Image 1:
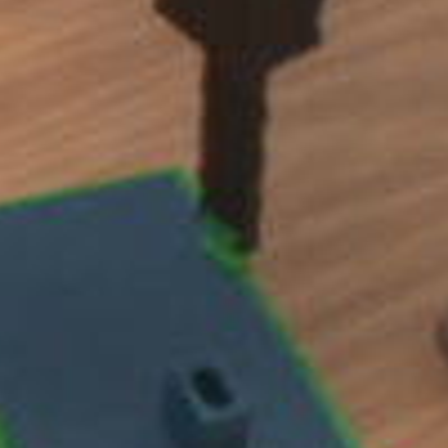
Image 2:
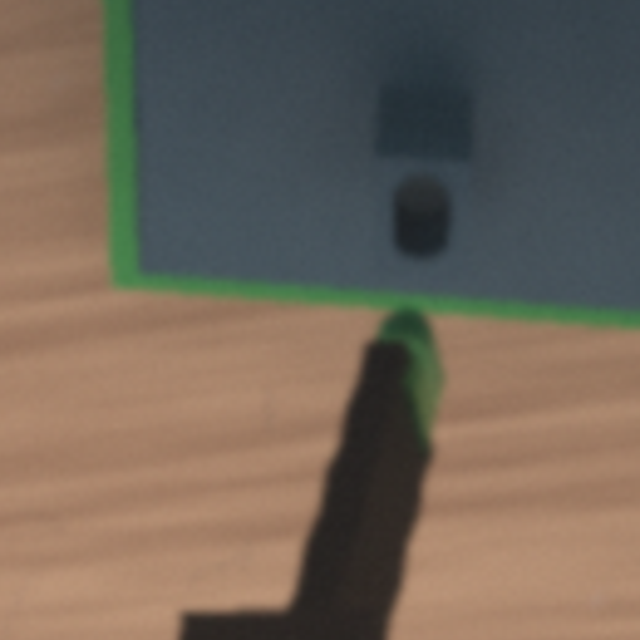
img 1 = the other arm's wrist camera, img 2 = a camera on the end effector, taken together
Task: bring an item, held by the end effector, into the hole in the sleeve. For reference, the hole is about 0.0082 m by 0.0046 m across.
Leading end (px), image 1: (226, 269)
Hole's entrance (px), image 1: (212, 386)
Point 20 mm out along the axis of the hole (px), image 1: (231, 284)
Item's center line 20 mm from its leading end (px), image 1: (231, 160)
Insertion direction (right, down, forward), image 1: [-0.10, 0.73, 0.67]
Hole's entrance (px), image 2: (421, 219)
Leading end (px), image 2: (414, 343)
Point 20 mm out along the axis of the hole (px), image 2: (413, 356)
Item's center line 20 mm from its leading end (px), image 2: (370, 506)
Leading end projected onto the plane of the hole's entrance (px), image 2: (422, 199)
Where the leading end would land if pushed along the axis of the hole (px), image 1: (206, 376)
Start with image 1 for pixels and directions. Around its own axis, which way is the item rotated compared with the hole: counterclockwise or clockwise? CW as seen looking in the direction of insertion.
Counterclockwise
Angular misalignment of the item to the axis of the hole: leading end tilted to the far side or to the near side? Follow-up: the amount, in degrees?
4 degrees to the far side
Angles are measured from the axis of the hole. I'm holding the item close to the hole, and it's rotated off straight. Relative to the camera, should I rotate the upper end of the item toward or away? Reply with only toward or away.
away
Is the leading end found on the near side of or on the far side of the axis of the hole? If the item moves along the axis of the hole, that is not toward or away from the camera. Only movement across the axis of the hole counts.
Far side
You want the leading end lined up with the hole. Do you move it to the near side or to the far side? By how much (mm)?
1.7 mm to the near side
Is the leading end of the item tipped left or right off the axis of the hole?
Right
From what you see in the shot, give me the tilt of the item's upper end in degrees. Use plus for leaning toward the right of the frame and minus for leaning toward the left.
-6°
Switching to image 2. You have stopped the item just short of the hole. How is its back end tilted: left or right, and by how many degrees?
Left, 7°
